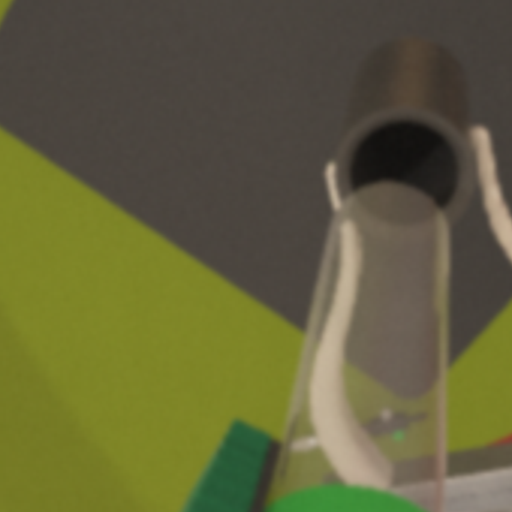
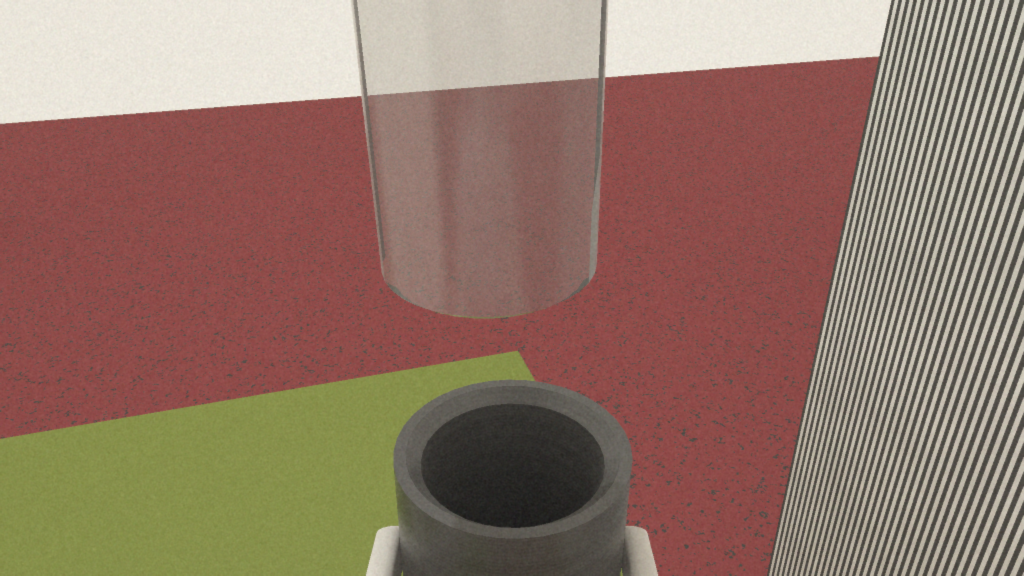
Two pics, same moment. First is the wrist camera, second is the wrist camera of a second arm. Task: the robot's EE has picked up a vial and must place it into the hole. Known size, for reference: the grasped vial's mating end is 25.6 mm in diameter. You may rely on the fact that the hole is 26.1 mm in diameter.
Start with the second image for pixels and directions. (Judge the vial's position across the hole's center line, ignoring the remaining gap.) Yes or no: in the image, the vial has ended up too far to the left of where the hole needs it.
Yes

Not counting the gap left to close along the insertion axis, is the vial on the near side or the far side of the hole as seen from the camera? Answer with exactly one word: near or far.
near

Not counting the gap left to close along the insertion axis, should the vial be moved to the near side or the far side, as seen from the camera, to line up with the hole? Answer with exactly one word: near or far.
far

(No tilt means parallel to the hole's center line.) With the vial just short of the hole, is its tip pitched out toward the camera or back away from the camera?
Back away from the camera
